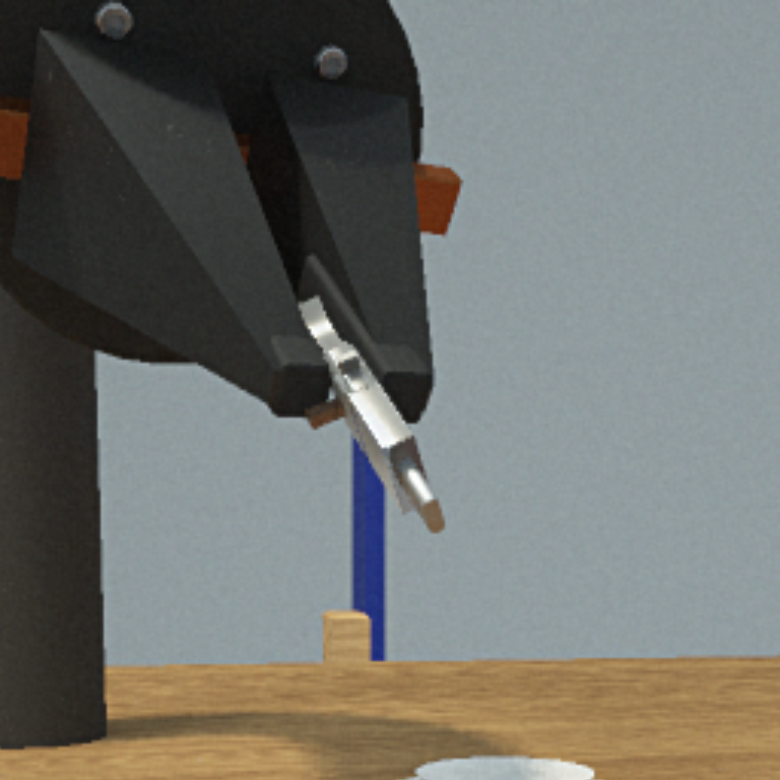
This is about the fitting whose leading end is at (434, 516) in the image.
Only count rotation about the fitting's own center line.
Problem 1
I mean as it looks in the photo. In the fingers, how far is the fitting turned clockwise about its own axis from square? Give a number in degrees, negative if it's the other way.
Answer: -31
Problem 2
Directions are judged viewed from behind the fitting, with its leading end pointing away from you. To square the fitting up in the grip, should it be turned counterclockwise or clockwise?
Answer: Counterclockwise
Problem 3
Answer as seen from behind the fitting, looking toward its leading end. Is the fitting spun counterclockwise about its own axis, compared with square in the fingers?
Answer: No
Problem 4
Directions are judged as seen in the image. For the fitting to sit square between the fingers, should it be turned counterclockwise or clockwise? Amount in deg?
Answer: Clockwise, 31°
